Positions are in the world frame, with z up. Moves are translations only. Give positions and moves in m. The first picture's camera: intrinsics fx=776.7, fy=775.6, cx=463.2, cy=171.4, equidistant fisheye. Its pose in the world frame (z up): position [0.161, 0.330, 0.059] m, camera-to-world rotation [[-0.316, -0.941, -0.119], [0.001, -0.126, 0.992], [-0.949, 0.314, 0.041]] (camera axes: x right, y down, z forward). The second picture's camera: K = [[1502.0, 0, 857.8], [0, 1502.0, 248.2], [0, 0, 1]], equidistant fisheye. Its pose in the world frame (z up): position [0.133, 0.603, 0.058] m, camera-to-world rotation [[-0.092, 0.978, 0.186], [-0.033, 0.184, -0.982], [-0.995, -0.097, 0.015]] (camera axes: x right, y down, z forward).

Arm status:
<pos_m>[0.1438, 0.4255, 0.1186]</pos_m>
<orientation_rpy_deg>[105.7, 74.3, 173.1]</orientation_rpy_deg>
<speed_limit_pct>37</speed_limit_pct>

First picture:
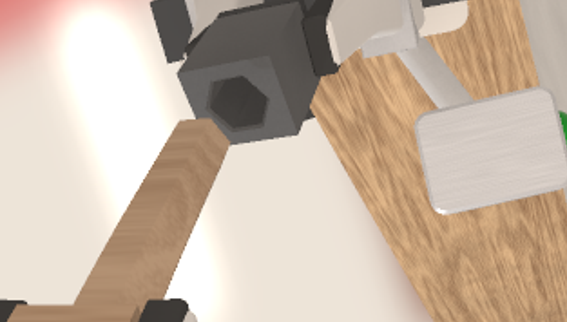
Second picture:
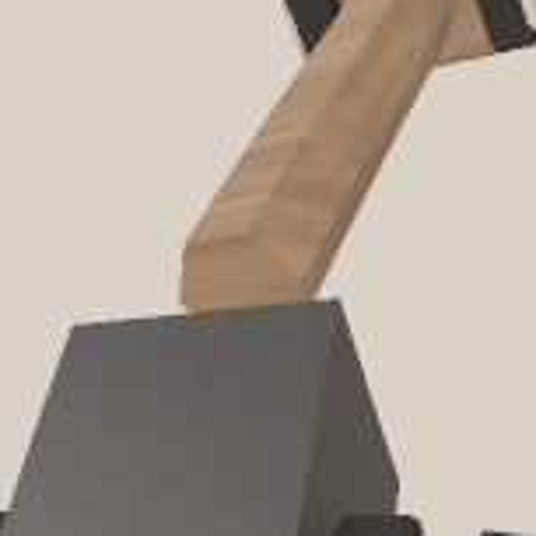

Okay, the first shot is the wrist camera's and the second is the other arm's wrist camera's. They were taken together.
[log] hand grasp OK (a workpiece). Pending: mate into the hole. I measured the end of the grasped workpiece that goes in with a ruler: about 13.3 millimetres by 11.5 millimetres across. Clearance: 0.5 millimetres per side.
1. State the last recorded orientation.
[105.7, 74.3, 173.1]
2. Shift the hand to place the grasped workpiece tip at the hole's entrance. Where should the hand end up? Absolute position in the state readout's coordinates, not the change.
[0.1497, 0.4393, 0.1123]
